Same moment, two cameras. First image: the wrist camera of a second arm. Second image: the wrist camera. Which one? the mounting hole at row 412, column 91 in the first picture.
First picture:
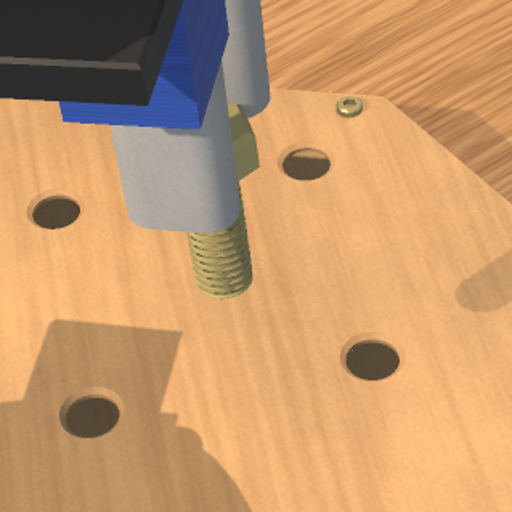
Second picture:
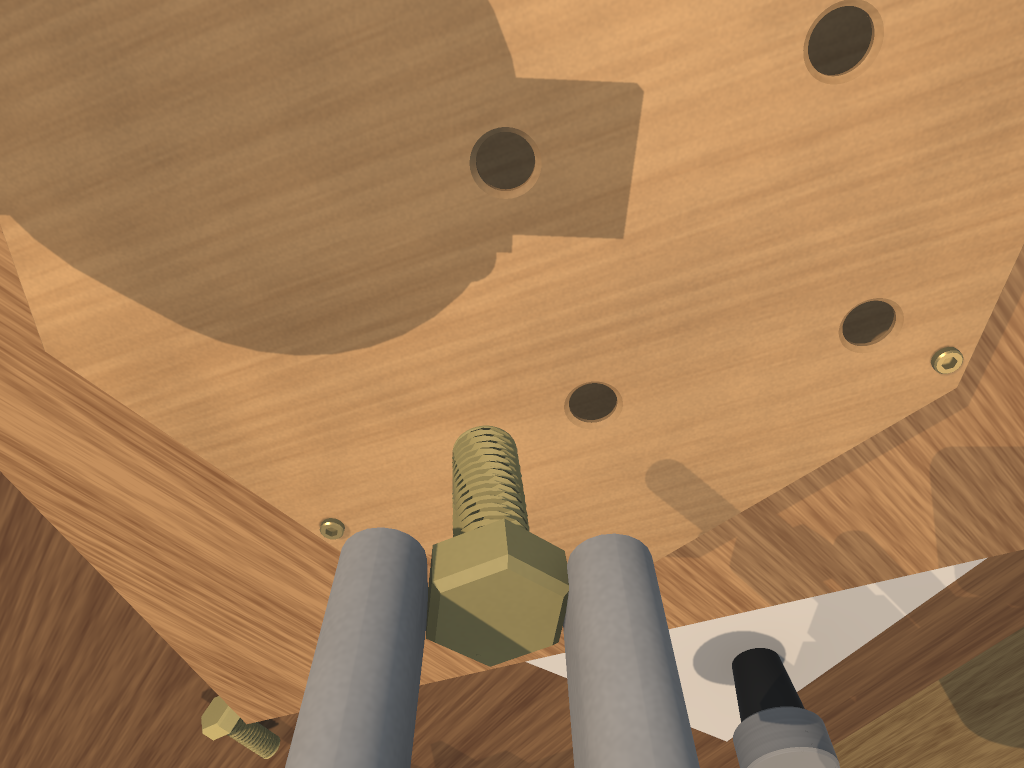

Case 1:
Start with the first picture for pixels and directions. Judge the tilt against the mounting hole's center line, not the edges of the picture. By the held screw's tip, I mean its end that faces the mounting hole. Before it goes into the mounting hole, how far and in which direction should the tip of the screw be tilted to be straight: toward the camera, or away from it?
5° away from the camera
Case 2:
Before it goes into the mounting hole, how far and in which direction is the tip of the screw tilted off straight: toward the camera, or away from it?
5° toward the camera
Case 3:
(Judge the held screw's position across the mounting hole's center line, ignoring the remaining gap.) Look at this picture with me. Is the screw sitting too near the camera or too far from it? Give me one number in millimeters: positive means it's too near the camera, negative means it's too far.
+12.0 mm
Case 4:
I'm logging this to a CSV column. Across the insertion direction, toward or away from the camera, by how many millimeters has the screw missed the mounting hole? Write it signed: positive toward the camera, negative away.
12.0
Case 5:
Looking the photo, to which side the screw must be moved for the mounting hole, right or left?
Left
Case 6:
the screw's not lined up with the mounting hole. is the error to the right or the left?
to the right
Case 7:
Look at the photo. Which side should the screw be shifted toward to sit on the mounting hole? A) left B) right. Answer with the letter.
A
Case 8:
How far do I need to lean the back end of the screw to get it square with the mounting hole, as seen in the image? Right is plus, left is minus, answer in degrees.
2°
